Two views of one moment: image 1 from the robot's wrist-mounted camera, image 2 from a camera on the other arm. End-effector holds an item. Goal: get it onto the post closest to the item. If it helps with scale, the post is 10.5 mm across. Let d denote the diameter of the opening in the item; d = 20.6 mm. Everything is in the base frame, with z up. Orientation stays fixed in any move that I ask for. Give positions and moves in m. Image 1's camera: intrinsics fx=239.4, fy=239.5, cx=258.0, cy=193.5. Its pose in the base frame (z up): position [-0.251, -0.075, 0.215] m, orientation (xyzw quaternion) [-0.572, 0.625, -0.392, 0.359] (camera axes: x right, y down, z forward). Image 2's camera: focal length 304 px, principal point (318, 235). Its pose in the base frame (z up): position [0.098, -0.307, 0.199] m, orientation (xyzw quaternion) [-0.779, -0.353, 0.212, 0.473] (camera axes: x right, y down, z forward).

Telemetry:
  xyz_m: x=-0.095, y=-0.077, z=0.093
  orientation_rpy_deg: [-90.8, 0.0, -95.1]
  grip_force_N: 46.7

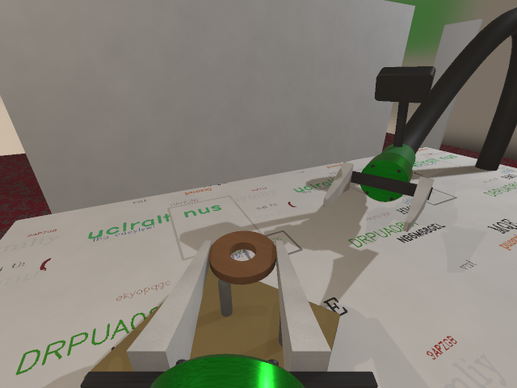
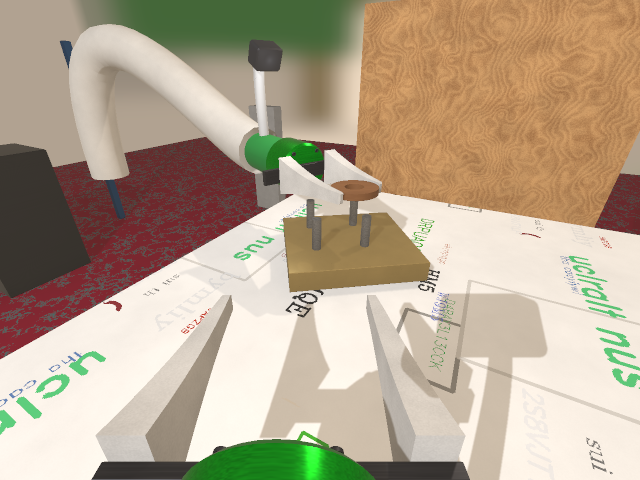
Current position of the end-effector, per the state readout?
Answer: x=-0.095, y=-0.077, z=0.093
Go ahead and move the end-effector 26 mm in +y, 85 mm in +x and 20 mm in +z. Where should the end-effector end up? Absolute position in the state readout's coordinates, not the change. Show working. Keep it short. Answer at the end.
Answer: Now at x=-0.095, y=-0.077, z=0.093
Move by x=0.085, y=0.026, z=0.020
x: -0.095 + 0.085 = -0.010
y: -0.077 + 0.026 = -0.051
z: 0.093 + 0.020 = 0.113
Final answer: x=-0.010, y=-0.051, z=0.113
